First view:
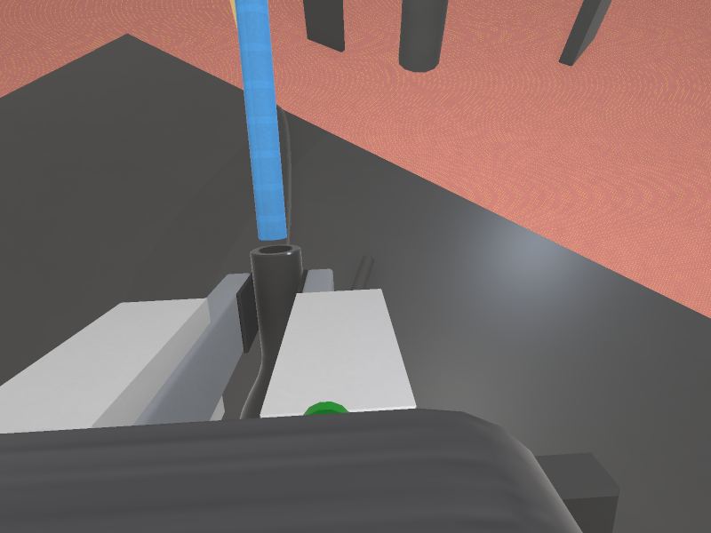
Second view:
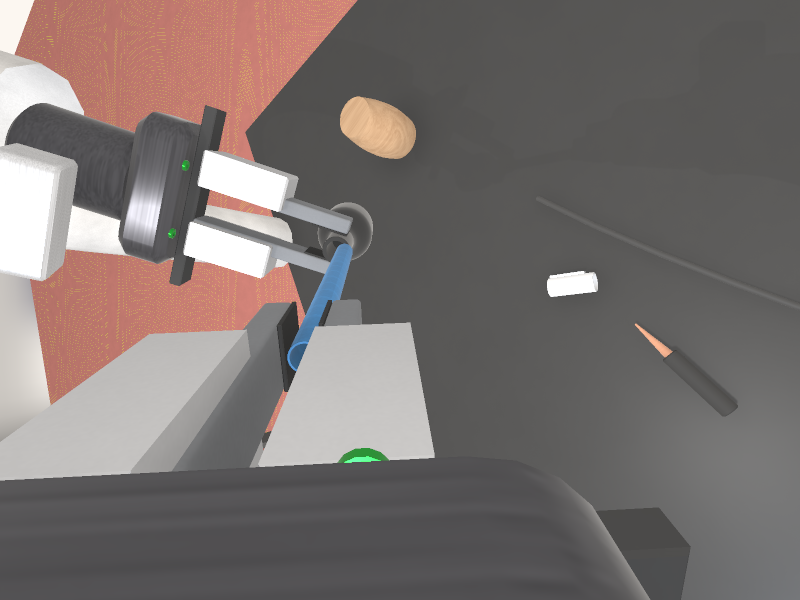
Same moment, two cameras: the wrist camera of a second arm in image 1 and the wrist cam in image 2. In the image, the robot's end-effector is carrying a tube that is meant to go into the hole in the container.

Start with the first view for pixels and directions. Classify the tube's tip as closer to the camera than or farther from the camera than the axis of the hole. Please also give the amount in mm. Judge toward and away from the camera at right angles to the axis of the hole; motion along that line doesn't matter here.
farther, 4.5 mm

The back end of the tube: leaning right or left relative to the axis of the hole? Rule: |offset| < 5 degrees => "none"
none

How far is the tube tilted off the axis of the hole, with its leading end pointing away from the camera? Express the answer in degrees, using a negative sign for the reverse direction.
0

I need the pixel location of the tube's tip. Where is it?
[272, 237]

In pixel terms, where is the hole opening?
[275, 249]

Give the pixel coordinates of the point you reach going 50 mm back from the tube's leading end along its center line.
[255, 48]

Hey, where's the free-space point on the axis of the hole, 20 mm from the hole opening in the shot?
[268, 177]

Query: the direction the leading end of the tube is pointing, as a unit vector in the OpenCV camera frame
[0.04, 0.97, 0.25]

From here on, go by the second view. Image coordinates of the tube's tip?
[344, 251]

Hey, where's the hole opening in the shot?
[336, 250]

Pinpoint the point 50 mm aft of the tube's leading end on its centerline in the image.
[335, 275]

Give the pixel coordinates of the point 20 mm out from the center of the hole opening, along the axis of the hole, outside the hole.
[331, 258]

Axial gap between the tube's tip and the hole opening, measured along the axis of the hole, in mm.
2.6 mm

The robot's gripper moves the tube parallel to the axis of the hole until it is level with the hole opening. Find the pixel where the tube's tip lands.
[344, 250]

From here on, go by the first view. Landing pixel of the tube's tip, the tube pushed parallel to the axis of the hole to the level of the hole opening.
[273, 246]

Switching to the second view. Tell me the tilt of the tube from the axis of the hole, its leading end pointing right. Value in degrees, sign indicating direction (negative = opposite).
0

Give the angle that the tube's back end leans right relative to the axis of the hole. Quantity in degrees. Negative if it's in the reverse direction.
0
